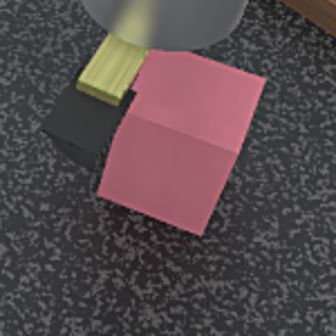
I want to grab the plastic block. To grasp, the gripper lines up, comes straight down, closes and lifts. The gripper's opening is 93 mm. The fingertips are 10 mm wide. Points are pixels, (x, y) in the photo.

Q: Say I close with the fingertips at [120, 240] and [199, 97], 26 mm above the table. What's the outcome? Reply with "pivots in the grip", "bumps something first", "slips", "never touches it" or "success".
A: success
